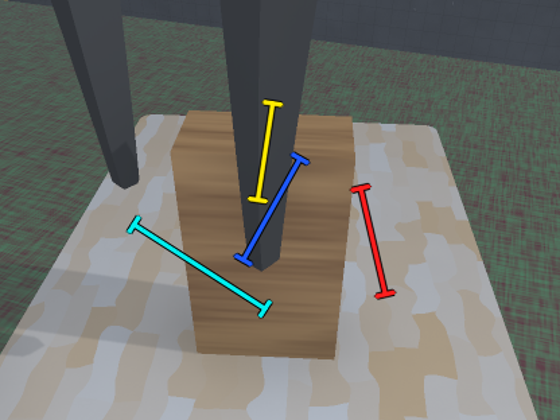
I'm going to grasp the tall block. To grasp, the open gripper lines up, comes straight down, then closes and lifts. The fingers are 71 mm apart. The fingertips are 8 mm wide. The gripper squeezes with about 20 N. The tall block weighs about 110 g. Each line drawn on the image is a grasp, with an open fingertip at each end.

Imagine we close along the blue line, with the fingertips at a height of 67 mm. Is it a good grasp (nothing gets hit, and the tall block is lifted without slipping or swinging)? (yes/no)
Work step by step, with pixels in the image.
Open fingertips: (243, 260) and (300, 158)
Way in: clear.
The fingers overlap it by 28 mm from their tips.
Width at the pads: 34 mm
Once gripped, the pads press on it about 10° from head-on.
Weight: about 110 g
Center of mass: (267, 245), 4 mm horizontally from the middle of where it's gripped
The pads can hold that.
Answer: yes
